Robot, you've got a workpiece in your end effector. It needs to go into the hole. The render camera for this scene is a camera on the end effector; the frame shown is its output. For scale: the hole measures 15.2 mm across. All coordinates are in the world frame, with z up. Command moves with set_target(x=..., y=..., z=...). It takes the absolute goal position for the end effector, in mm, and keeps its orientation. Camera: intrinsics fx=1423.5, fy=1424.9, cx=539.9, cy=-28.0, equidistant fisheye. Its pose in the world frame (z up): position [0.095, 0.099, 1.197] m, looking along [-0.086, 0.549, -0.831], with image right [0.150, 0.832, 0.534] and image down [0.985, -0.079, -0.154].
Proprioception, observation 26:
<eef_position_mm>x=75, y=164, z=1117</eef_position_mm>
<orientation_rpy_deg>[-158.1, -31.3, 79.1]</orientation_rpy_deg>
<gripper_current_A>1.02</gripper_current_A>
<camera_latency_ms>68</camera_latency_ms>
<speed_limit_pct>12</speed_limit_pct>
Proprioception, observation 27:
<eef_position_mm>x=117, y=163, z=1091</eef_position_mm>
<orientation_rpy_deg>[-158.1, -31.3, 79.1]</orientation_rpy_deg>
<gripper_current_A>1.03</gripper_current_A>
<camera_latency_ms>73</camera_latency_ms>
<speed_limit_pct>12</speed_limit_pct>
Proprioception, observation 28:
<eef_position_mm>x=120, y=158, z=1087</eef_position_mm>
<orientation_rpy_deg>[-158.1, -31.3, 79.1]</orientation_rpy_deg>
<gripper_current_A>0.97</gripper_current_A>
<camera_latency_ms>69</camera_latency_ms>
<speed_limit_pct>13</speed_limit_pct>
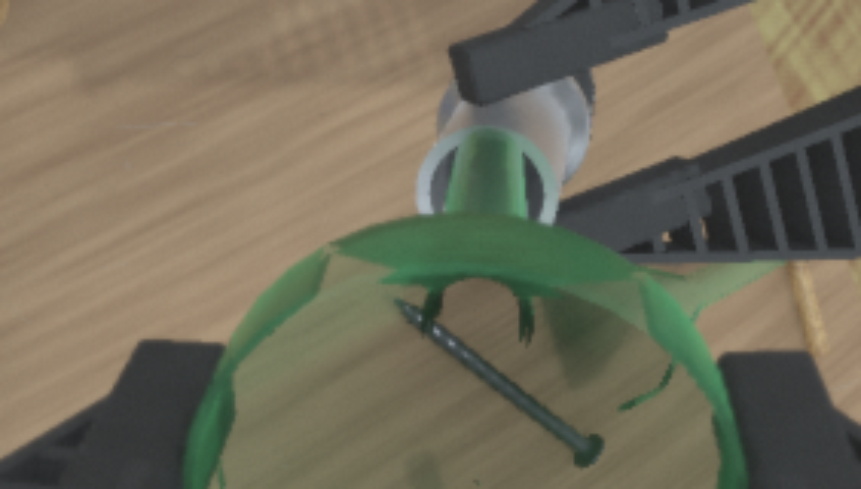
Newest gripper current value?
0.97 A

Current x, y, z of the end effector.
x=120, y=158, z=1087

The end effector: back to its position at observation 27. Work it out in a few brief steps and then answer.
Now at x=120, y=158, z=1087
Move by x=-3, y=5, z=4
x: 120 - 3 = 117
y: 158 + 5 = 163
z: 1087 + 4 = 1091
=> set_target(x=117, y=163, z=1091)

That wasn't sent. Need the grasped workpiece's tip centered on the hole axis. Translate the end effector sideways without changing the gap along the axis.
set_target(x=125, y=158, z=1086)
